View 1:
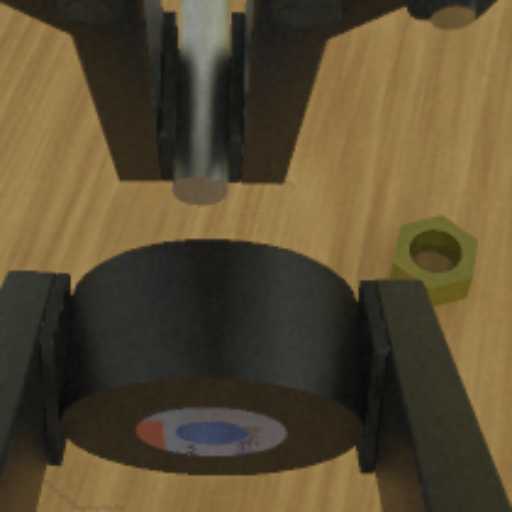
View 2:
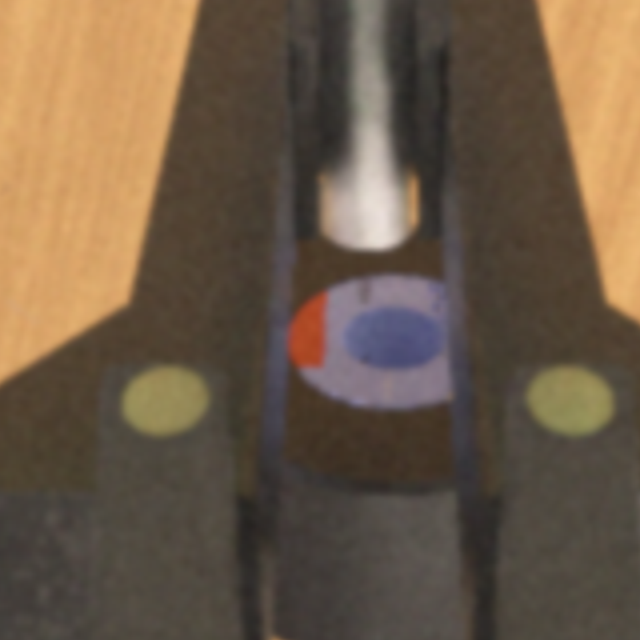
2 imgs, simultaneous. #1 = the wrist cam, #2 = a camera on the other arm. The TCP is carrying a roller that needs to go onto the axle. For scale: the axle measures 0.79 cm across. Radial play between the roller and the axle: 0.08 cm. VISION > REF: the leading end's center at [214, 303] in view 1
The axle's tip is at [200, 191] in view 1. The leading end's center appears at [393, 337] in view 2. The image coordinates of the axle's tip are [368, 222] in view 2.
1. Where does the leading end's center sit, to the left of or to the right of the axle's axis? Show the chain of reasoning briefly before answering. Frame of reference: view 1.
Leading end at [214, 303], axle at [200, 191]
Gap along the axis ≈ 15.3 mm
Pushed straight on, it lands at [216, 209]
Its miss has a component of 16.6 px right
Scale that way ≈ 6.93 px/mm
Offset = 16.6 / 6.93 = 2.4 mm
=> right
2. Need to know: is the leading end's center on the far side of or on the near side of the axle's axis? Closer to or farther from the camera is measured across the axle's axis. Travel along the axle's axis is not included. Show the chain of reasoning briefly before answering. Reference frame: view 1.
View 1: leading end at [214, 303], axle at [200, 191]
View 2: leading end at [393, 337], axle at [368, 222]
Let g be the gap along the axis, d the offset away from view 1's camera, and s the offset to the right in view 1
s ≈ 2.4 mm
In view 1 it looks 15.5 mm out along the axis: 0.85 g + 0.52 d - 0.01 s = 15.5
In view 2 it looks 10.2 mm out along the axis: 0.84 g - 0.54 d = 10.2
Solving: g = 15.3 mm, d = 4.9 mm
=> far side
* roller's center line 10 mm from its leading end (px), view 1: [212, 371]
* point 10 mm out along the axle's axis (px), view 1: [198, 253]
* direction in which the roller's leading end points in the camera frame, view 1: [0.03, -0.86, 0.50]
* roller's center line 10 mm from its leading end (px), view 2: [393, 427]
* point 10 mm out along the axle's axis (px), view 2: [368, 321]
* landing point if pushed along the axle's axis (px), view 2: [394, 191]
